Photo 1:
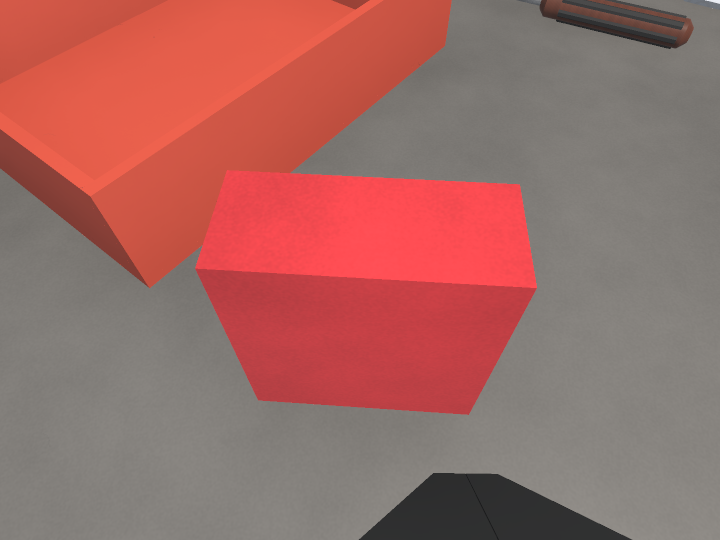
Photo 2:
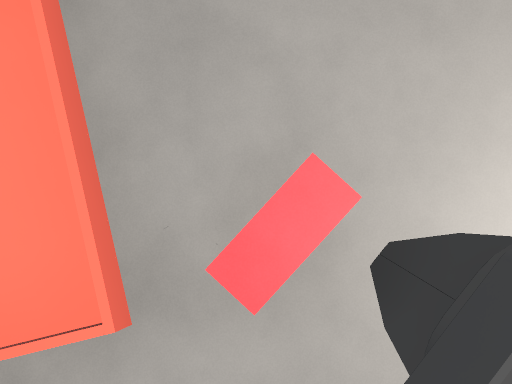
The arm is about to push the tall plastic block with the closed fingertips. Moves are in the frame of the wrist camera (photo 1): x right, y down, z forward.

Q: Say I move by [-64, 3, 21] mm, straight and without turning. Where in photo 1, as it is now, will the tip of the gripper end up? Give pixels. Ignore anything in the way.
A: [180, 460]

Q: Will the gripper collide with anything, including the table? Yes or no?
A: No

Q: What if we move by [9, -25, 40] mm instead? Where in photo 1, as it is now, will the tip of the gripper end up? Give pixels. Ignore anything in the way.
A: [467, 334]

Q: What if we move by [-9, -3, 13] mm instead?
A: [411, 446]
